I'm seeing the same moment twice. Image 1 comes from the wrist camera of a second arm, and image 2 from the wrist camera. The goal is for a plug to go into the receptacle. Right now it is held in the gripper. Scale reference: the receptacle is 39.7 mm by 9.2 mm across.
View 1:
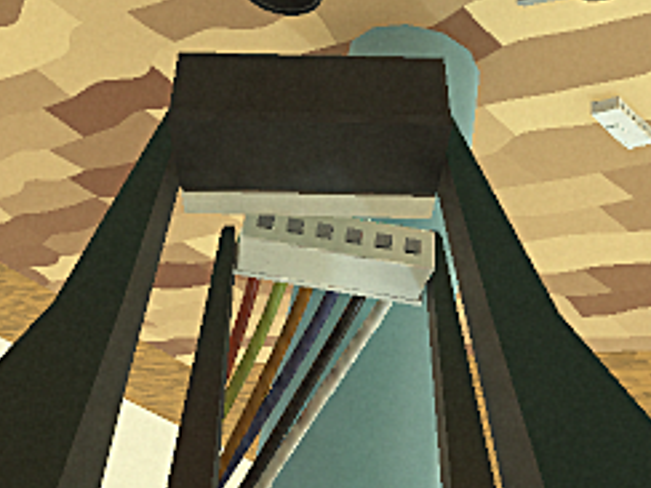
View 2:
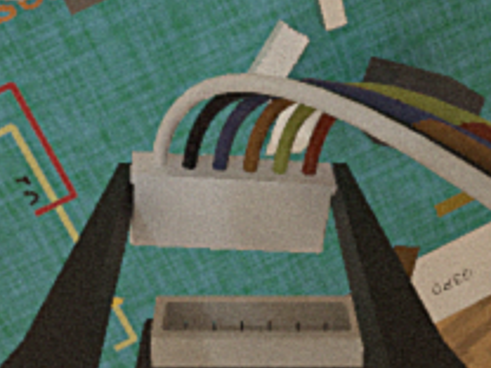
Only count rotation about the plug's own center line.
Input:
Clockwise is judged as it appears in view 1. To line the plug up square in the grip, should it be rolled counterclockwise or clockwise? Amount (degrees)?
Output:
6° counterclockwise
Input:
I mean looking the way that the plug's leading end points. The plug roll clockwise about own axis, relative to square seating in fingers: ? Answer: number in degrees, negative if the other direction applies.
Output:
-6
